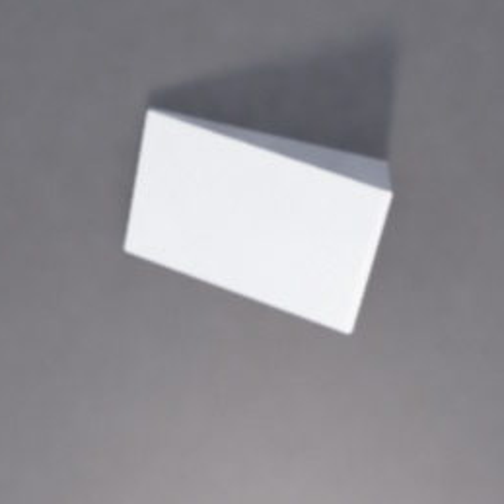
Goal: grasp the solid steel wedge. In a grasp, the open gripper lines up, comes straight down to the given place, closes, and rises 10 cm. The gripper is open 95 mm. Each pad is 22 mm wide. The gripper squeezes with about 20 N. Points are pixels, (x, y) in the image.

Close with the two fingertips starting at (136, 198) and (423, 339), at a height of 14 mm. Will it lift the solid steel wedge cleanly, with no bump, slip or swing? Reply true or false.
false
